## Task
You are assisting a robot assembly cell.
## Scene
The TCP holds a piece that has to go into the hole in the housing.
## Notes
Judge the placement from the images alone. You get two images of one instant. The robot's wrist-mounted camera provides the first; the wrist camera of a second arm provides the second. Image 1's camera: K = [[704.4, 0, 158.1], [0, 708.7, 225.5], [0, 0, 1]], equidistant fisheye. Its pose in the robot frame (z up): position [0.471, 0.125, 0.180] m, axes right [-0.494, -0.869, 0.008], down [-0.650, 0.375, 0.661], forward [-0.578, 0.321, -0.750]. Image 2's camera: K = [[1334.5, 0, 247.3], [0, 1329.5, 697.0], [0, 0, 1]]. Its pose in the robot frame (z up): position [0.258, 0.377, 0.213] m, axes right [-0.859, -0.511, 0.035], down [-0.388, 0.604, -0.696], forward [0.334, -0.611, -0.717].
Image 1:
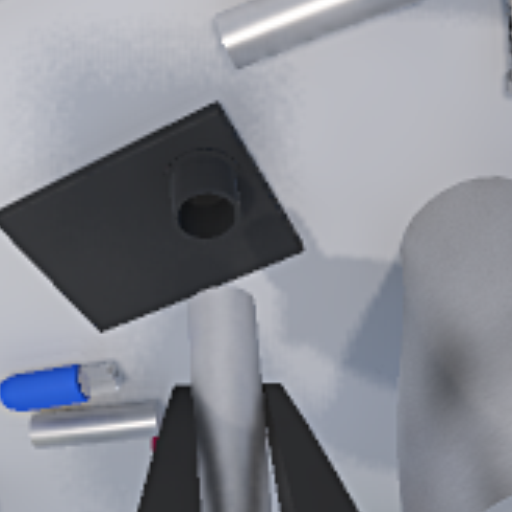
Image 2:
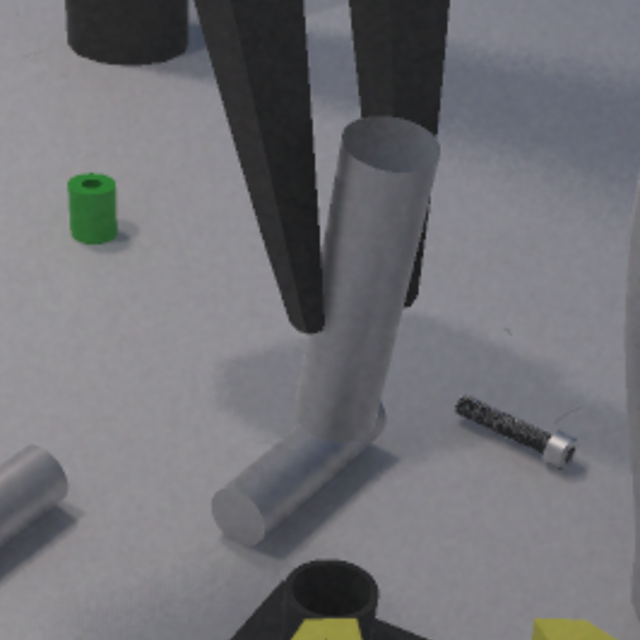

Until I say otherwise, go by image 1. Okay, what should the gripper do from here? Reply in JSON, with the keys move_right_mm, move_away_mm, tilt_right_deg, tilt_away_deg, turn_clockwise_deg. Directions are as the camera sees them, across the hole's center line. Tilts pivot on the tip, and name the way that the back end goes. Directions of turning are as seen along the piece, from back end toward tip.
{"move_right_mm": -1.9, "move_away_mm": 6.3, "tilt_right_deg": 1, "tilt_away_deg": -9, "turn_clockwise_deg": 0}
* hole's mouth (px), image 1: [206, 216]
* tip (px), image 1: [221, 305]
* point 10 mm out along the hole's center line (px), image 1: [208, 240]
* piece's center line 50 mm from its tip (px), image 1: [232, 504]
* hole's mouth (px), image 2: [331, 589]
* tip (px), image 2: [335, 413]
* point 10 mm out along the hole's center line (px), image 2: [335, 553]
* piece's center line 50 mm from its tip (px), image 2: [382, 186]
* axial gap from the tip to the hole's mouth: 40.5 mm
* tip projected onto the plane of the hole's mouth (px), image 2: [320, 570]
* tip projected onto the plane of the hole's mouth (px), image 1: [211, 199]
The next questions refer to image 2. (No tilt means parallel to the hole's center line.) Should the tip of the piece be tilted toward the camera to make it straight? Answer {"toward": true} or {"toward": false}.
{"toward": true}
